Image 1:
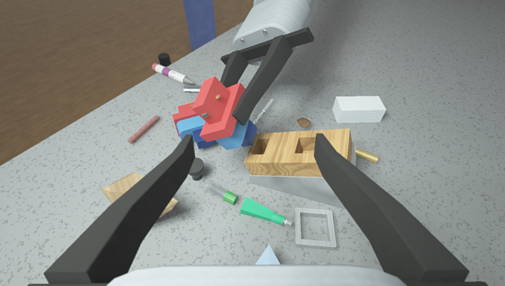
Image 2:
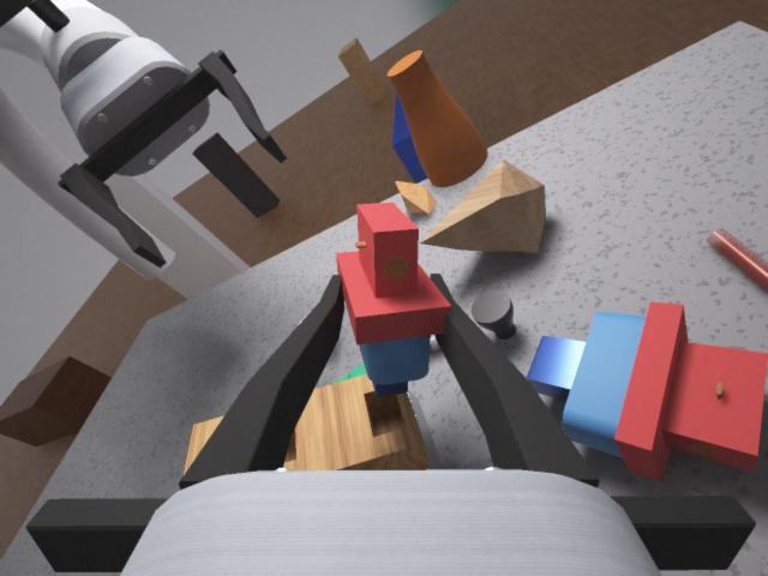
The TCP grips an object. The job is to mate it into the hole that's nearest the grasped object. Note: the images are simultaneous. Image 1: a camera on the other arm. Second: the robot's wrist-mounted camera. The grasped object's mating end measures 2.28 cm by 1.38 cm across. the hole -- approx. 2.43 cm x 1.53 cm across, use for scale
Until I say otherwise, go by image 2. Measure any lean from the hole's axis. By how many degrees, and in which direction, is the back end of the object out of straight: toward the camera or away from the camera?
10°, away from the camera

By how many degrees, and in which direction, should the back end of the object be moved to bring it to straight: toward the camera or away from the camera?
10°, toward the camera

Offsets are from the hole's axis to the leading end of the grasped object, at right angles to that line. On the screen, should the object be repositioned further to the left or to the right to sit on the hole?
It should be repositioned further to the left.

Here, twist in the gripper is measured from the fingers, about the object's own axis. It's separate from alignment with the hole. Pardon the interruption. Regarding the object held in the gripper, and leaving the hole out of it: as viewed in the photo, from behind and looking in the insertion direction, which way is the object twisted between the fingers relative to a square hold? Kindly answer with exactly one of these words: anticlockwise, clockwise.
anticlockwise

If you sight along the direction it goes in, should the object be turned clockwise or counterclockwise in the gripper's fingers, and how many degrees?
Clockwise, 12 degrees

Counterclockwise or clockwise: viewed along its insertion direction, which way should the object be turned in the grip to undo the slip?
It should be turned clockwise in the grip.

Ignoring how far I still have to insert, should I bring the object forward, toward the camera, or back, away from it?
I should bring it forward.

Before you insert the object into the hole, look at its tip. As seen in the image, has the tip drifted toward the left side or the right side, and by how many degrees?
The left side, 12 degrees

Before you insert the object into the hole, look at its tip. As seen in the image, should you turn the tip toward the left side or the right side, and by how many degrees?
The right side, 12 degrees

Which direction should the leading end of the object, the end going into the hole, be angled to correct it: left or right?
right
